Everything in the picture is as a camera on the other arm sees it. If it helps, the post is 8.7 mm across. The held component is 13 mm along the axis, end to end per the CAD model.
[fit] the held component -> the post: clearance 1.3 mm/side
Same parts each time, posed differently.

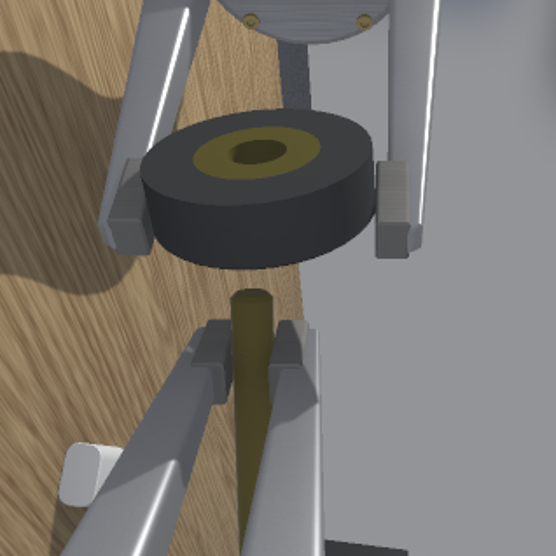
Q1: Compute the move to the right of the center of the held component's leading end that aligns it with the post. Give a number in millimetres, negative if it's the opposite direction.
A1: -3.3
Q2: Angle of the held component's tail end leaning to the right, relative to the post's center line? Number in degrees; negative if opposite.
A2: -6
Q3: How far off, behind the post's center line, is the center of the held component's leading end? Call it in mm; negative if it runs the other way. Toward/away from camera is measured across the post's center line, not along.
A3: -2.0
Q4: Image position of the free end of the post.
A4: x=251, y=292
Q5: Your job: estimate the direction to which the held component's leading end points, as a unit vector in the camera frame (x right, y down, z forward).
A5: [0.07, 0.84, 0.54]

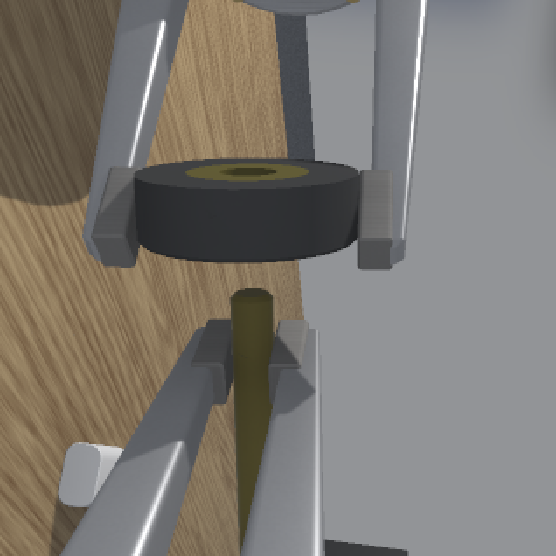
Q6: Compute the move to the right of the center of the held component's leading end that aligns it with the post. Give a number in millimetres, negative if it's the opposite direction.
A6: 0.0
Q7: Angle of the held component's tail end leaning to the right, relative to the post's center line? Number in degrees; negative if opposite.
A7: 0
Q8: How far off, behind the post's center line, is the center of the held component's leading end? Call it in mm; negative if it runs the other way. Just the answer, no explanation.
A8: 0.0
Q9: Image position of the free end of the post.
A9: x=251, y=292
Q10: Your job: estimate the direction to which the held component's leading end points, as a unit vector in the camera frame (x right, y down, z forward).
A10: [-0.01, 0.96, 0.27]

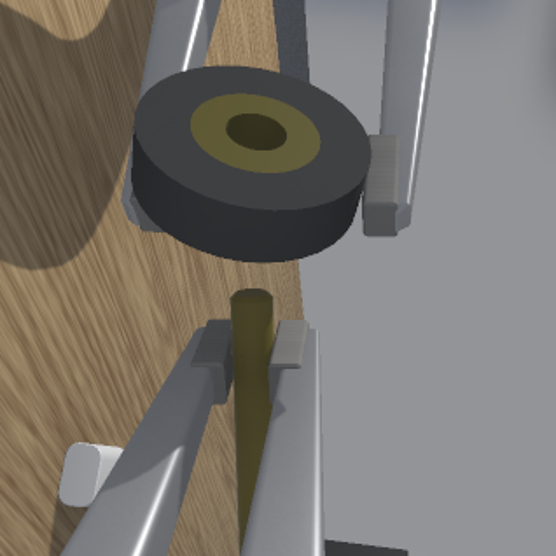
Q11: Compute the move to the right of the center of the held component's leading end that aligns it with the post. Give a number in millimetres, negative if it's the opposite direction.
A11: 0.4
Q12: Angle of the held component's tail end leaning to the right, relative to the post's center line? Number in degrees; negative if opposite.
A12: 9
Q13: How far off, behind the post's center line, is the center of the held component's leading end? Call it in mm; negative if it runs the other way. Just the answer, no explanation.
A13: -1.8
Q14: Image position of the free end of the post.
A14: x=251, y=292
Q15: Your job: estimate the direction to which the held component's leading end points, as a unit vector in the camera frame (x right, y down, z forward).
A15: [-0.23, 0.69, 0.68]

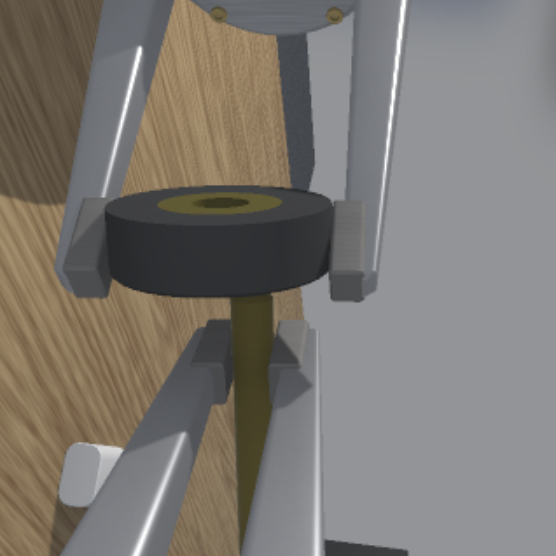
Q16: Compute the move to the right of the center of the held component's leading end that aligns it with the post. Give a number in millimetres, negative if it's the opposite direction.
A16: 5.5
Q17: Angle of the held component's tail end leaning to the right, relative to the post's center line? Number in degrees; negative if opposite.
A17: 0
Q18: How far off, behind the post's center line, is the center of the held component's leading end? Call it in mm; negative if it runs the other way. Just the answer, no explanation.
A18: -0.9
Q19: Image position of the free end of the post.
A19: x=251, y=292
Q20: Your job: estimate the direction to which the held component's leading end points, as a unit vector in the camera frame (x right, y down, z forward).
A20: [-0.01, 0.96, 0.27]

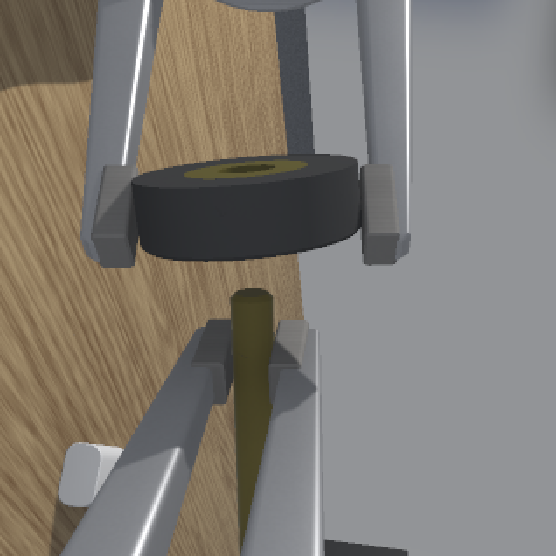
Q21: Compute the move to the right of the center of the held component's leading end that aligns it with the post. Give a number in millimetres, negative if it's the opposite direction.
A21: -0.6
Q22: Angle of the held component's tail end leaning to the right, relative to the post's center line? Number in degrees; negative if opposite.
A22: -4
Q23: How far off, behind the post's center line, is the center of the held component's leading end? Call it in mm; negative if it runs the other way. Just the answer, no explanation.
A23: -1.4
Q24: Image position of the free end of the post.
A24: x=251, y=292
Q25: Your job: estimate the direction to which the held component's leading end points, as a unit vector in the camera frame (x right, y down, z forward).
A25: [0.07, 0.96, 0.26]

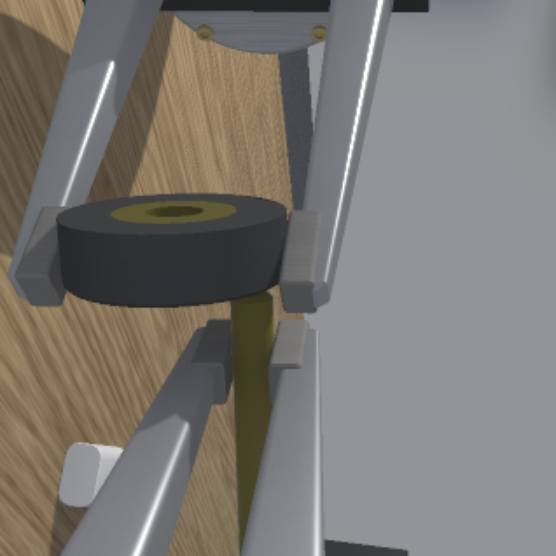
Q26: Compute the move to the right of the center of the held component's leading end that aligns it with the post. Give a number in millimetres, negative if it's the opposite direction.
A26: 14.3
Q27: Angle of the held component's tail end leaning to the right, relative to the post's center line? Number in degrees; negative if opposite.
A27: 0
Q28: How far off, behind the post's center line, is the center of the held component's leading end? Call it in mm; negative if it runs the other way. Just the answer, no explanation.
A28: -0.7
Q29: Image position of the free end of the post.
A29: x=251, y=292
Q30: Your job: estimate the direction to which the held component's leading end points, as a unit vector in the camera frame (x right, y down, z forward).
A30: [0.00, 0.96, 0.26]

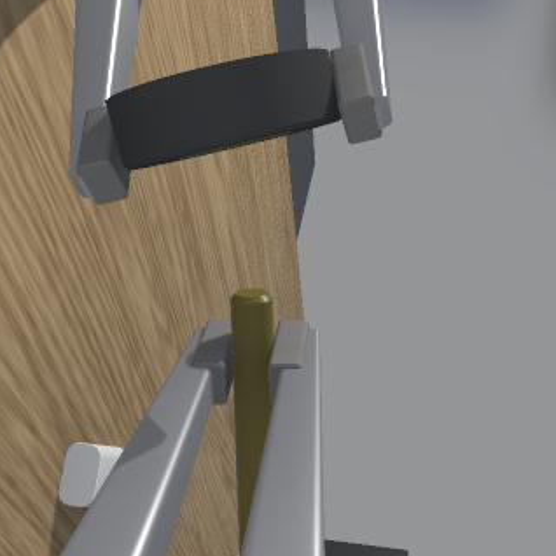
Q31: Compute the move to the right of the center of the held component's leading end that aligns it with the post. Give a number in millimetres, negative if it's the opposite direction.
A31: 2.2
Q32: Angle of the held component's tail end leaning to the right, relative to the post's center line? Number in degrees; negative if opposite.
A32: -13
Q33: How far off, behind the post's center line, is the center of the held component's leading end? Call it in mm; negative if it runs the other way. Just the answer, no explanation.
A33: 1.5
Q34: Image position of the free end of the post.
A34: x=251, y=292
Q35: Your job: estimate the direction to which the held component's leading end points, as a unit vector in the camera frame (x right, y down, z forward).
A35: [0.23, 0.96, 0.16]

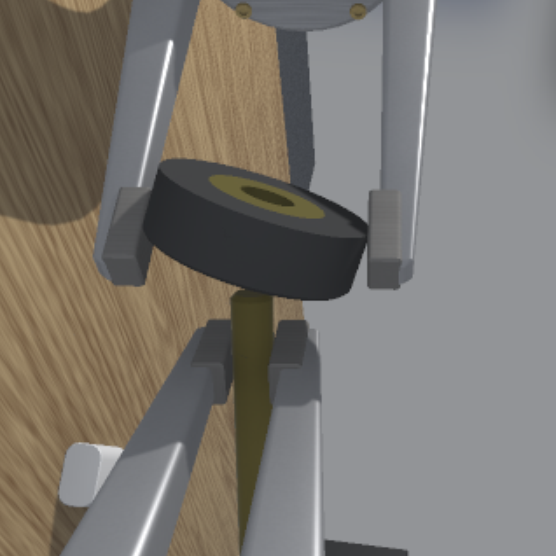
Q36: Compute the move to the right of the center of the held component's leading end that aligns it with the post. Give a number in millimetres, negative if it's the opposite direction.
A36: 0.4
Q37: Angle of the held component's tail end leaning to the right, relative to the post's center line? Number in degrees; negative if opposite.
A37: 18
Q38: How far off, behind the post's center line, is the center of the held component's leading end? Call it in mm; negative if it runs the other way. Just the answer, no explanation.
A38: 1.9
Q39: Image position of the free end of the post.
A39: x=251, y=292
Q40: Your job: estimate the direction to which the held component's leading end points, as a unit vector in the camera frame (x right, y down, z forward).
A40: [-0.32, 0.91, 0.26]
